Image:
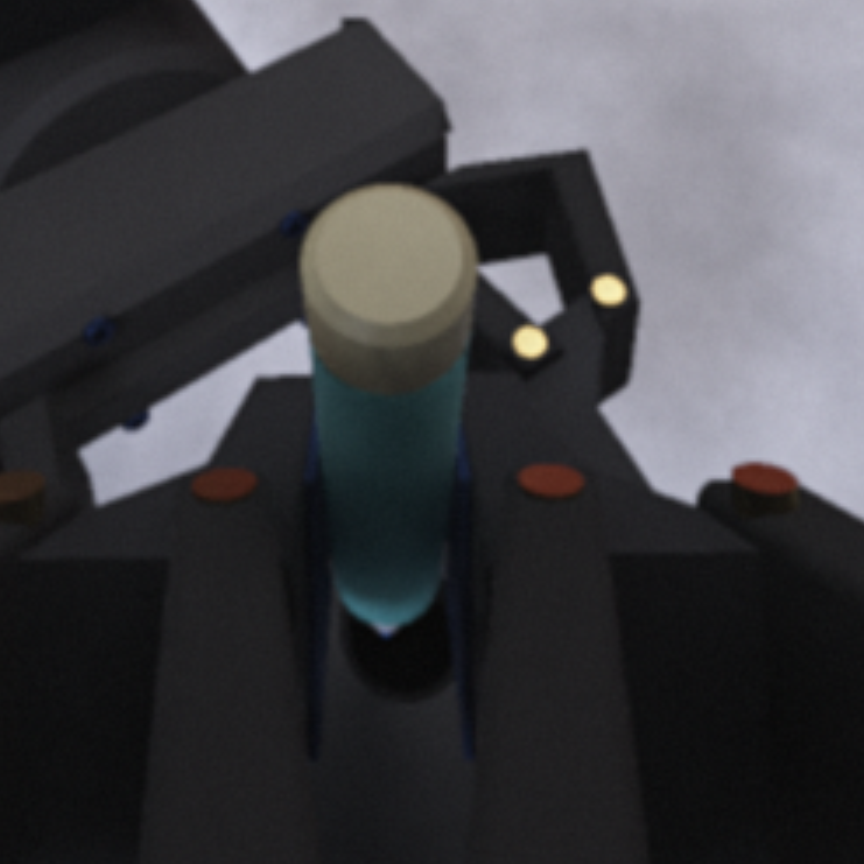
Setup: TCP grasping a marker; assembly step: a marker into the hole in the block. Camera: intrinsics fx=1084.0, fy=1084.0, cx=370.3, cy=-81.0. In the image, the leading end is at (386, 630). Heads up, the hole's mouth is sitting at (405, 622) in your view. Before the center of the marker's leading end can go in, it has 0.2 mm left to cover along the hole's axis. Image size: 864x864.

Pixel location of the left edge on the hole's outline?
(347, 622)
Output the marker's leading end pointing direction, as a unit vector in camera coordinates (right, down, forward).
[0.01, 0.72, 0.69]
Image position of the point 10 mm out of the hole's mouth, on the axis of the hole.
(405, 598)
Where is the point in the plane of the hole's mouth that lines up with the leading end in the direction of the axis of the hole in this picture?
(386, 631)
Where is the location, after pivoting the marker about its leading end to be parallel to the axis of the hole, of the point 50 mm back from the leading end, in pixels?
(383, 475)
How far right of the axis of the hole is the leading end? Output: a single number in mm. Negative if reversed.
-2.2
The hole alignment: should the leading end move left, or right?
Right
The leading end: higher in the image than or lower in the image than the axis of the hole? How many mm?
Lower, 0.9 mm
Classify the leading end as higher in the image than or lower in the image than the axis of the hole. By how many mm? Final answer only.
Lower, 0.9 mm
